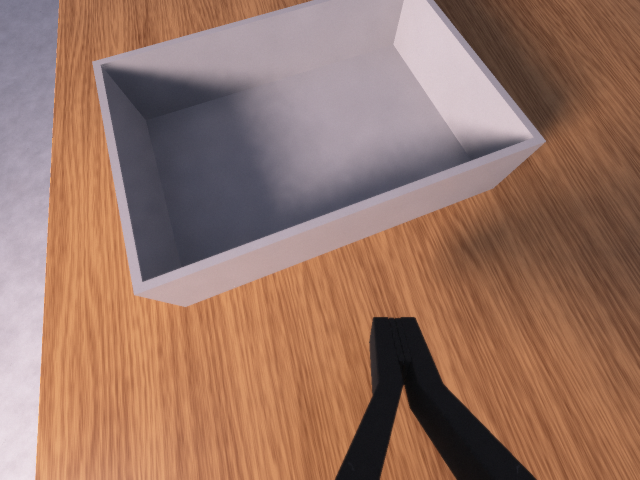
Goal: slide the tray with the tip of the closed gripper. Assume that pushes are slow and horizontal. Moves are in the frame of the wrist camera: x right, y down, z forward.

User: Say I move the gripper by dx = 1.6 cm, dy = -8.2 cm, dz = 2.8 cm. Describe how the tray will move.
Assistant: It slides, and turns counterclockwise by about 15° (seen from above).

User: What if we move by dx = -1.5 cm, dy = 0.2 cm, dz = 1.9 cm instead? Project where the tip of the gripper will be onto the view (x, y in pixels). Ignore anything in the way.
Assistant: (349, 321)

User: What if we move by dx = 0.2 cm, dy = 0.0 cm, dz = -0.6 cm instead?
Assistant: (400, 335)

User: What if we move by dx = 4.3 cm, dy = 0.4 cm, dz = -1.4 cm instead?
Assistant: (521, 353)

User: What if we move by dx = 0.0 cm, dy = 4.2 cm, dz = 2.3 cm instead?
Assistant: (379, 402)

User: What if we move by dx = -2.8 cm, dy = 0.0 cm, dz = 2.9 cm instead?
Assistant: (321, 312)
